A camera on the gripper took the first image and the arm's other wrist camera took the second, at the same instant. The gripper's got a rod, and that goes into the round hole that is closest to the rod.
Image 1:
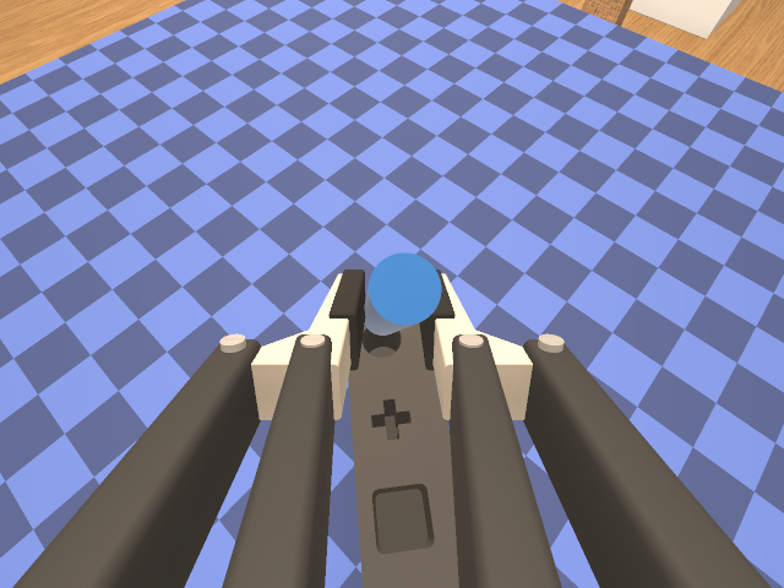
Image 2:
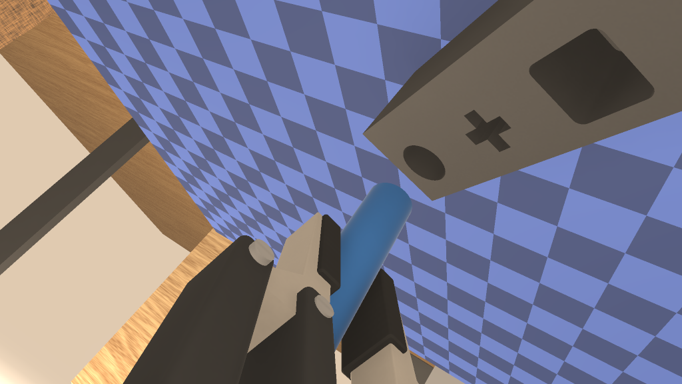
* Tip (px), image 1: [382, 315]
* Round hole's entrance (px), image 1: [381, 339]
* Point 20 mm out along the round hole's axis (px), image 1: [380, 318]
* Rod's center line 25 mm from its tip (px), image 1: [388, 309]
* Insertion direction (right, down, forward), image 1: [0.00, 0.48, 0.88]
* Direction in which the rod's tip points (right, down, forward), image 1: [-0.09, 0.13, 0.99]
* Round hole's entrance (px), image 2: [423, 163]
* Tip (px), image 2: [389, 202]
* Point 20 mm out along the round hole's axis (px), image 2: [392, 205]
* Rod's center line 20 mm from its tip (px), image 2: [366, 240]
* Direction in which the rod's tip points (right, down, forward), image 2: [0.42, -0.55, 0.72]
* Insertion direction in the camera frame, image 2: [0.57, -0.71, 0.41]
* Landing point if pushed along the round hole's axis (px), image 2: [419, 162]
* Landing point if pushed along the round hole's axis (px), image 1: [383, 335]

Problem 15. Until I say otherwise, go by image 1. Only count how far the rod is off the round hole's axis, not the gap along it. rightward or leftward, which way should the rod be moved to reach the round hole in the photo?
leftward

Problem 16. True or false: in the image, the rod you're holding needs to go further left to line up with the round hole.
True

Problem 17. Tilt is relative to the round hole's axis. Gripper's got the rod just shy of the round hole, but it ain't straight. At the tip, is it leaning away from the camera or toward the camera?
Away

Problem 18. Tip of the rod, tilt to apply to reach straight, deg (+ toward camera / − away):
21.6°

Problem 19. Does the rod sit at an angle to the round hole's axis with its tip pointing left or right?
Left

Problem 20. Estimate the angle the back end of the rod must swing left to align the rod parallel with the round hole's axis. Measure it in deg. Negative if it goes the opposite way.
3.9

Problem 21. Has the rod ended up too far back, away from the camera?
Yes

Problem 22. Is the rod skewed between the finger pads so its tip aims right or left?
Left

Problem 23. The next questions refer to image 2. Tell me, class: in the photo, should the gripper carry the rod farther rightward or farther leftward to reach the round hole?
It should carry it farther rightward.

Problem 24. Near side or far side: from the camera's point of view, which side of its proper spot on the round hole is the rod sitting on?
Far side
